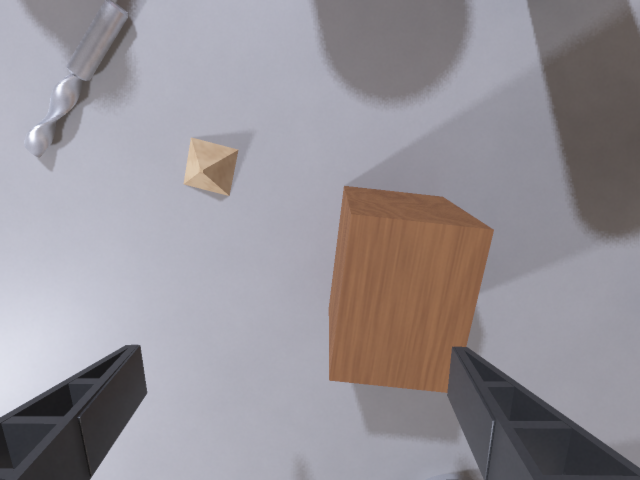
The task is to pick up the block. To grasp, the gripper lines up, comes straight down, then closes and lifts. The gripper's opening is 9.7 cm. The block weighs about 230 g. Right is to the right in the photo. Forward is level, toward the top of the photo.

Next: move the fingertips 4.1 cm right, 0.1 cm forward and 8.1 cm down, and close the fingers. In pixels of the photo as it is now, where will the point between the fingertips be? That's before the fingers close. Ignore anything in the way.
[387, 274]

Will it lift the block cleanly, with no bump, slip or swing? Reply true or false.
true

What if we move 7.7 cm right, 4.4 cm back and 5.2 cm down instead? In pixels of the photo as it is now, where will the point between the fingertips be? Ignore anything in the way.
[469, 388]

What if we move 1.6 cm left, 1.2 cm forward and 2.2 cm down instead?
[254, 304]

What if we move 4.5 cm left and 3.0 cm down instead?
[187, 323]

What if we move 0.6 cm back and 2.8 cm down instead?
[301, 340]
